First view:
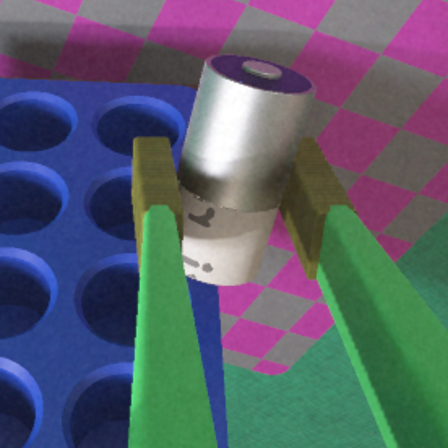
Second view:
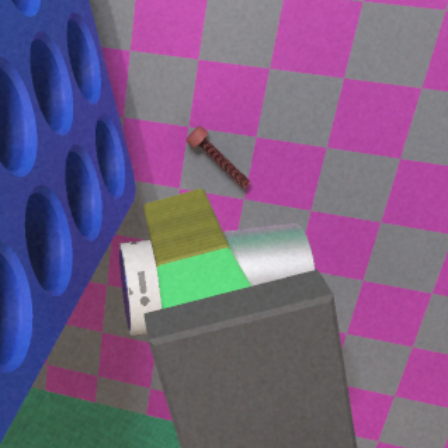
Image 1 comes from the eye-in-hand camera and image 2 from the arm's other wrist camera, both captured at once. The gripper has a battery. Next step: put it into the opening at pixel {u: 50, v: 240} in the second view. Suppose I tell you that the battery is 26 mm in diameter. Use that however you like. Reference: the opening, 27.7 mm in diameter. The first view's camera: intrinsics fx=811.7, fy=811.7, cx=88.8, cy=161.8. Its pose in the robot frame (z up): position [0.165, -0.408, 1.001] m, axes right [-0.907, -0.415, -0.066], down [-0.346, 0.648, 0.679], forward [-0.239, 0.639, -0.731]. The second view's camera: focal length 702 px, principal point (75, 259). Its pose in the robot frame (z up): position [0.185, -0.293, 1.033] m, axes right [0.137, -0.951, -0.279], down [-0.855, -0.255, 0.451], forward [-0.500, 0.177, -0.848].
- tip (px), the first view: (207, 257)
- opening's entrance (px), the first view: (132, 298)
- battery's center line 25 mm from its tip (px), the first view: (232, 169)
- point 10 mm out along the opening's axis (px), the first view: (133, 274)
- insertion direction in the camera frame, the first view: [0.00, 0.73, 0.68]
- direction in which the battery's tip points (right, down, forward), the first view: [-0.19, 0.89, 0.41]
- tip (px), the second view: (124, 289)
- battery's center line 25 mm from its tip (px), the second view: (212, 279)
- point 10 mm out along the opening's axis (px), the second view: (83, 235)
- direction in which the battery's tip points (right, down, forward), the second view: [-0.99, 0.12, 0.01]
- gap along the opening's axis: 17 mm
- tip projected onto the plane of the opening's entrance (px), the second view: (69, 295)
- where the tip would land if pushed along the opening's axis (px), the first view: (201, 298)
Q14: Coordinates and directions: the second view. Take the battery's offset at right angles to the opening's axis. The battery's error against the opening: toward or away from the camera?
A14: Away
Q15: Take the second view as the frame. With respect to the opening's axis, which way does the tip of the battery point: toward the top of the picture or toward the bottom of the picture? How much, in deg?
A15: up, 0.9°
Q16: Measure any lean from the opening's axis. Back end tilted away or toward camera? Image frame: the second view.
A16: away
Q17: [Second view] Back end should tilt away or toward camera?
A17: toward
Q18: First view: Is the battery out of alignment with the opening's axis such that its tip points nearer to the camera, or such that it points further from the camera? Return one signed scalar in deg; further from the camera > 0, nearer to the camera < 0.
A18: -19.8
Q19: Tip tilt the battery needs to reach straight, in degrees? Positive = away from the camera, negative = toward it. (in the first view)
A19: +19.8°
